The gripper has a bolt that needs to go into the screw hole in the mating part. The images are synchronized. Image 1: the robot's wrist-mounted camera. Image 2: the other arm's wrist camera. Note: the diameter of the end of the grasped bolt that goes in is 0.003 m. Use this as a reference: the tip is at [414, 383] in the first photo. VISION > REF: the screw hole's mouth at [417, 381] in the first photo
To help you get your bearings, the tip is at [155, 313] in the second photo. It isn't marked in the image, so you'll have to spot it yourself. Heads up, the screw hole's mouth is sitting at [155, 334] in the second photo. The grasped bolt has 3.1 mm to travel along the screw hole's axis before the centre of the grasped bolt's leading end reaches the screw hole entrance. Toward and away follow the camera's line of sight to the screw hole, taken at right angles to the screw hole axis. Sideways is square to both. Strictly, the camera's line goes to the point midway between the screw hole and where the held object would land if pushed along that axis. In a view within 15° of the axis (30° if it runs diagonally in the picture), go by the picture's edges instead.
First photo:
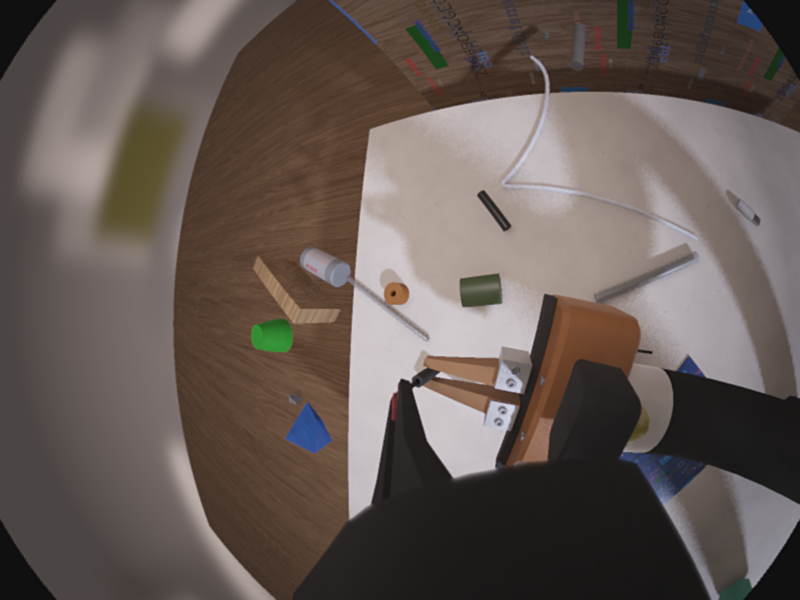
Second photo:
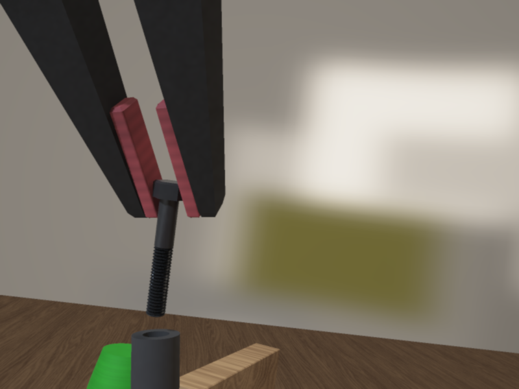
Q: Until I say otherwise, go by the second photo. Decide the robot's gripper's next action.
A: Tilt the bolt's back end 5.9° left and 11.4° to the far side, pivoting on its tip. Then guide it straight in.
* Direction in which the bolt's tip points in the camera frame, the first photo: [0.37, 0.00, 0.93]
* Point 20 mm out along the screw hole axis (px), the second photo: [157, 203]
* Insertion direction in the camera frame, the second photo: [0.00, 1.00, -0.07]
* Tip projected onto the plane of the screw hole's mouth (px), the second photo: [155, 334]
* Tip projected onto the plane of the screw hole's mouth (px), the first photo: [417, 381]
